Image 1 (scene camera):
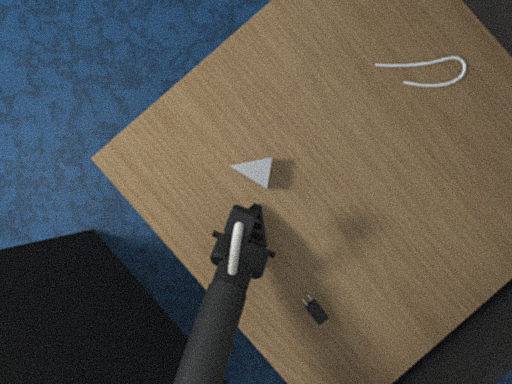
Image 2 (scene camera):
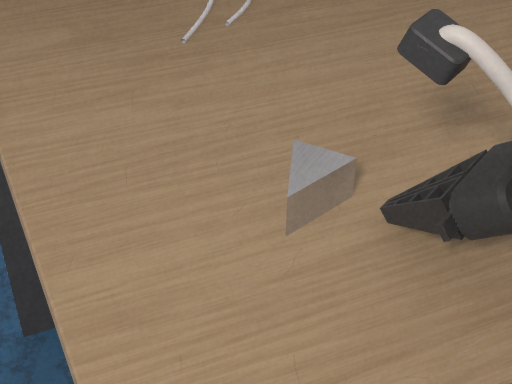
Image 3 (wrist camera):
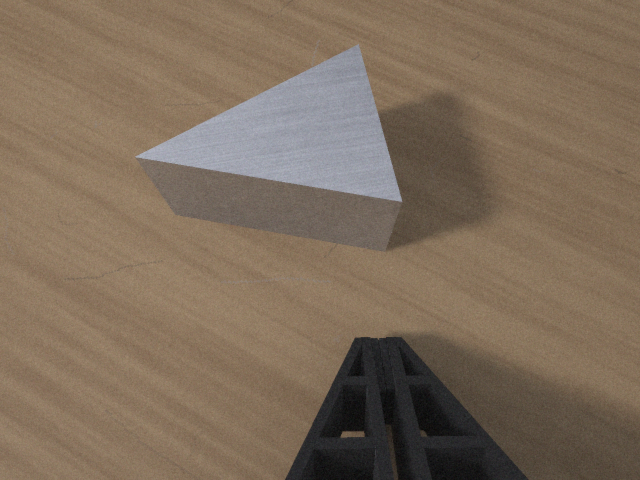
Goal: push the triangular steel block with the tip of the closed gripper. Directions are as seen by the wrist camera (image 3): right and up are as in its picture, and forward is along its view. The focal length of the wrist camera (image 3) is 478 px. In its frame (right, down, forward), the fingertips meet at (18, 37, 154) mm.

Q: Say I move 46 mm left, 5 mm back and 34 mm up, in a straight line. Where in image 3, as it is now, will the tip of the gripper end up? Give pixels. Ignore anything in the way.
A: (231, 248)

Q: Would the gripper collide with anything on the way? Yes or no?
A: No

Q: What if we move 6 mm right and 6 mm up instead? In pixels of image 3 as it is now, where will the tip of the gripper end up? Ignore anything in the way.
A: (395, 336)

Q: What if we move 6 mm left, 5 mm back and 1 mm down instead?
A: (358, 362)

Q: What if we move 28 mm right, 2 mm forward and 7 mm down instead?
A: (462, 374)
